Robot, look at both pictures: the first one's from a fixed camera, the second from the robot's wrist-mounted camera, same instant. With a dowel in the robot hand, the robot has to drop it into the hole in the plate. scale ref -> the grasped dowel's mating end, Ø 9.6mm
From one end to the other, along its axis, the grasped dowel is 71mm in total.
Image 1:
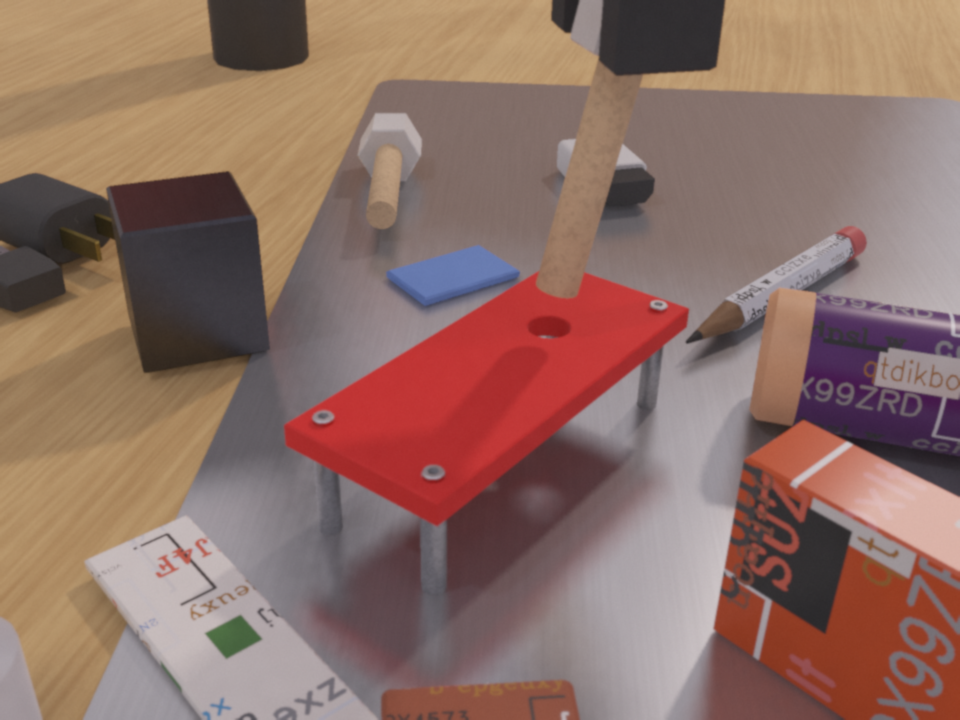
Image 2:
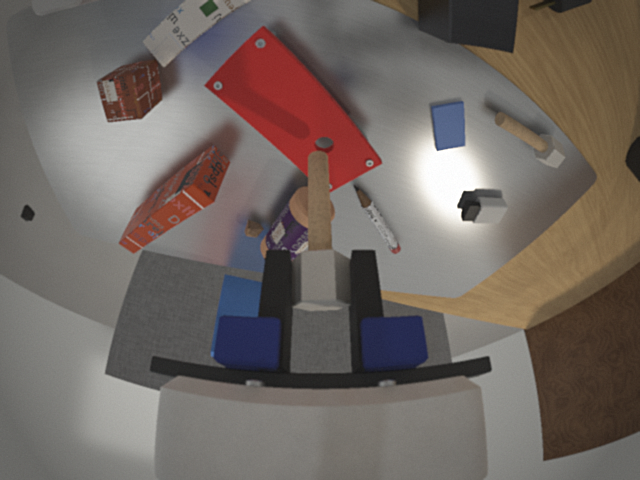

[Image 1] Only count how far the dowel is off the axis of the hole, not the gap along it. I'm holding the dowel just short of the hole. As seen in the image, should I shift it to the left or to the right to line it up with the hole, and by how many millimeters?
To the left, 1.2 mm

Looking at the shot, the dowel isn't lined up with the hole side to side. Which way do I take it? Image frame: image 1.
Left
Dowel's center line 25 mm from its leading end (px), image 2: [318, 200]
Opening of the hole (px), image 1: [548, 326]
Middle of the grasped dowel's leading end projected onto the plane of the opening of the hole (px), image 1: [553, 333]
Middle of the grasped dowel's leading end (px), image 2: [318, 157]
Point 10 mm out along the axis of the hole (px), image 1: [551, 288]
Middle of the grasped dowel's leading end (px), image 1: [556, 288]
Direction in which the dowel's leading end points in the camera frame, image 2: [-0.02, -0.92, 0.40]

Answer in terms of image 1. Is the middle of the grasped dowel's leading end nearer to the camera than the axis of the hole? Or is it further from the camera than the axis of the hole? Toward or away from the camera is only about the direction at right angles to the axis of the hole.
Nearer

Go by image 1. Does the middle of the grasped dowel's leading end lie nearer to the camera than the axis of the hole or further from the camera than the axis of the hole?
Nearer
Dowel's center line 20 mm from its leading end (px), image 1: [580, 204]
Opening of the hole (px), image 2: [324, 145]
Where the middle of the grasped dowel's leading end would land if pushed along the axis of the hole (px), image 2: [318, 145]

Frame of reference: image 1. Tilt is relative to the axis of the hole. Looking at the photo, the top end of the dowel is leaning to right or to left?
right
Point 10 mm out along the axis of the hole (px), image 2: [324, 155]

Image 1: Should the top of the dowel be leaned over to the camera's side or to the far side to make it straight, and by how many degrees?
To the camera's side, 5 degrees.
